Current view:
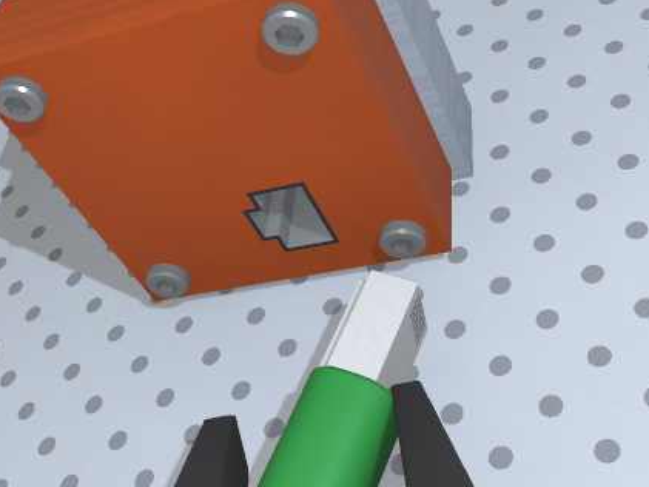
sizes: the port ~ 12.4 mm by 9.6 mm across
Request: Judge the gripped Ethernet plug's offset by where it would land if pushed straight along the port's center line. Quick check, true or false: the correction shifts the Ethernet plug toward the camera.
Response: True
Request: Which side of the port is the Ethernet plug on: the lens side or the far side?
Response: the far side
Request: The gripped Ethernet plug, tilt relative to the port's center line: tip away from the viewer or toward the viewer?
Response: toward
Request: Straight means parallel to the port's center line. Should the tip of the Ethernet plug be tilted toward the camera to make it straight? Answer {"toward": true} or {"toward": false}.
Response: {"toward": false}
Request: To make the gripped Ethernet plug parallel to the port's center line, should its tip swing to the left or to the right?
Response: left
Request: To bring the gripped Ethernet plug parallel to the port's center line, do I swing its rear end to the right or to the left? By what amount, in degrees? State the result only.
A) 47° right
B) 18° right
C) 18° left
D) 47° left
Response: B
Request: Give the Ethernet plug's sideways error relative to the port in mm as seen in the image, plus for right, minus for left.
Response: +15.7 mm
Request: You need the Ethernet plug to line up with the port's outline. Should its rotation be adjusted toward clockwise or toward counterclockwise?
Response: It should be adjusted toward counterclockwise.
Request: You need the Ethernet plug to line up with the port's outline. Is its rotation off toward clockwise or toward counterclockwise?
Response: It's off toward clockwise.
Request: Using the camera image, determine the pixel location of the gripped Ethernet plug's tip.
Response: (400, 298)
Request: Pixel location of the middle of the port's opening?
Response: (294, 218)
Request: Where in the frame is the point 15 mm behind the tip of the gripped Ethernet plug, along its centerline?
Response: (358, 396)
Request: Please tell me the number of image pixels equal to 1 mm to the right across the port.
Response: 7.0
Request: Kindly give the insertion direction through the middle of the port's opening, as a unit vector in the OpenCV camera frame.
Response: [0.10, -0.70, 0.71]
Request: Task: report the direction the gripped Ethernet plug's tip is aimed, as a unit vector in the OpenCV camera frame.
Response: [0.41, -0.72, 0.56]
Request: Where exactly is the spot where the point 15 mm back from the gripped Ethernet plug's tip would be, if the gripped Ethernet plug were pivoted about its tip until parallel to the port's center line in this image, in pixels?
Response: (396, 399)
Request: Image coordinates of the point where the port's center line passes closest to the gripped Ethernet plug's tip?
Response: (284, 282)
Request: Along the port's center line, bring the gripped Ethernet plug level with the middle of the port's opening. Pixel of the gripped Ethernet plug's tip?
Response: (403, 234)
